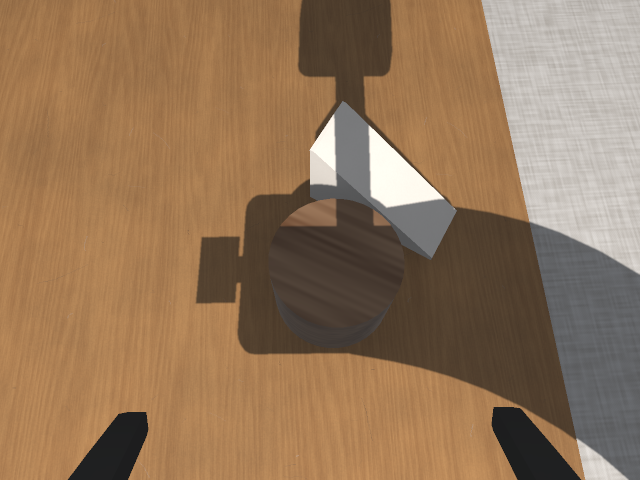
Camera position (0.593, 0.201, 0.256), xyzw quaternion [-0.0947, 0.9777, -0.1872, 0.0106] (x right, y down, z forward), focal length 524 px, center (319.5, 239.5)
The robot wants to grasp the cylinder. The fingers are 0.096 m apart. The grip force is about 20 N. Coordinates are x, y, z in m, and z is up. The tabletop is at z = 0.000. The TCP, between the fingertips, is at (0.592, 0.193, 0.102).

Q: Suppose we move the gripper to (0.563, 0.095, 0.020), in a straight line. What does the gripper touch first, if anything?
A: The cylinder

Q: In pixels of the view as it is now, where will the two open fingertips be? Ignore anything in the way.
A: (316, 231) and (511, 230)

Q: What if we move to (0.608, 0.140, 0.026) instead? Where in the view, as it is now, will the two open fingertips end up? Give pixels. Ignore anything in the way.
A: (199, 299) and (411, 297)
